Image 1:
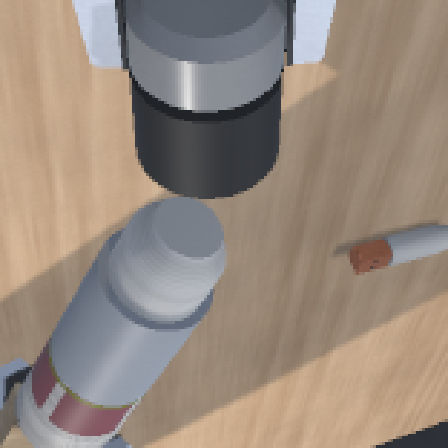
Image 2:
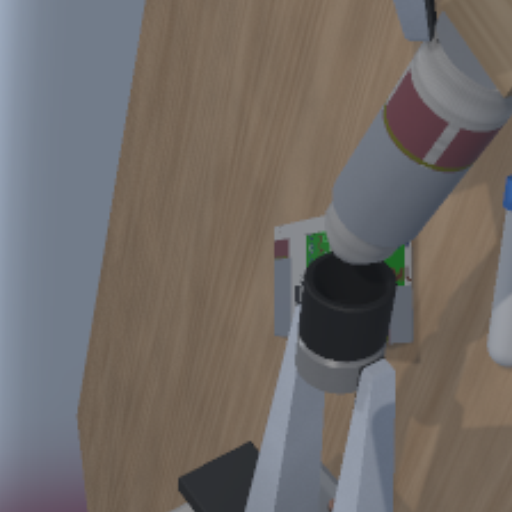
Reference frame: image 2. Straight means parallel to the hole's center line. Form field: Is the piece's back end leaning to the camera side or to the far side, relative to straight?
The back end leans 15.8° to the camera side.

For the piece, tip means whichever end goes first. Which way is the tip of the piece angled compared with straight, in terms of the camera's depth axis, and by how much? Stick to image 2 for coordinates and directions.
Away from the camera, 15.8°

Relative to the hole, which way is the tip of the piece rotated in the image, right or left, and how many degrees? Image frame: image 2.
Left, 16.3 degrees

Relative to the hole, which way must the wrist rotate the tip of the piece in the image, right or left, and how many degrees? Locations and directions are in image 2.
Right, 16.3 degrees

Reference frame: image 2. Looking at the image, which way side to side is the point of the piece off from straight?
Left

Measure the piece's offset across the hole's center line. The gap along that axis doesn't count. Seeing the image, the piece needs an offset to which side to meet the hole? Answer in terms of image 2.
The right

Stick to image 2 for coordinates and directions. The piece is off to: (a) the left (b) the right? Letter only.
a

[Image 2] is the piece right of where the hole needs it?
no

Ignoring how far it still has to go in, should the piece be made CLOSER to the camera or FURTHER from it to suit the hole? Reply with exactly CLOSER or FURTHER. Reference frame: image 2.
FURTHER
